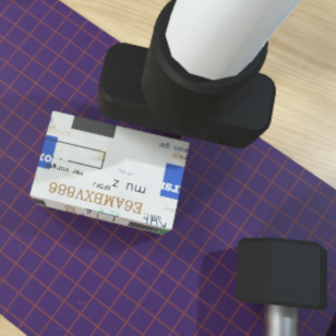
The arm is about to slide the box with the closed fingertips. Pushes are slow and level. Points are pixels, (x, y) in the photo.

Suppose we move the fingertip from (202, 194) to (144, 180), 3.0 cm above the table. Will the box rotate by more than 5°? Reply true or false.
false
